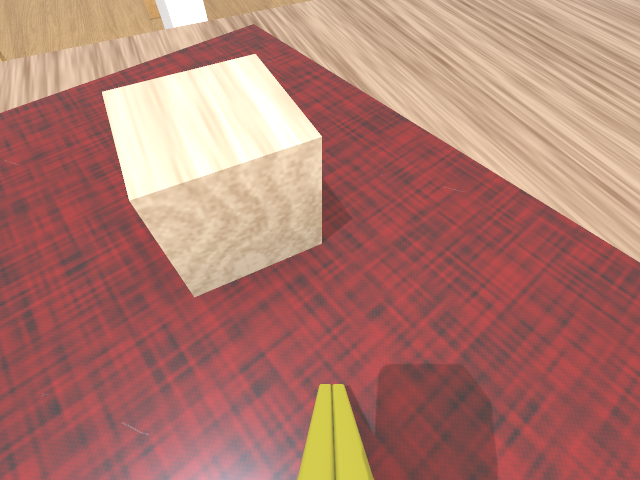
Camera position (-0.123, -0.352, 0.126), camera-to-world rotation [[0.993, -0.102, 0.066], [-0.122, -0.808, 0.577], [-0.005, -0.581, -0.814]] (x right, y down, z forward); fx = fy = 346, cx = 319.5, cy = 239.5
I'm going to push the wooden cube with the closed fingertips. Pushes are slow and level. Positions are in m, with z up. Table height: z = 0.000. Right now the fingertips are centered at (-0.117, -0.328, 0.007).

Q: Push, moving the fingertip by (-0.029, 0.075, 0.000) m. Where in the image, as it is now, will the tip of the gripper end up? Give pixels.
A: (241, 221)

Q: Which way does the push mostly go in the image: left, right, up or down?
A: up

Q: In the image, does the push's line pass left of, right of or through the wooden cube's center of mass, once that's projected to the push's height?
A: Through it

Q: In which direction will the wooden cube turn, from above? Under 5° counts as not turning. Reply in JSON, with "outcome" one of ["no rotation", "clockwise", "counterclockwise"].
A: {"outcome": "no rotation"}
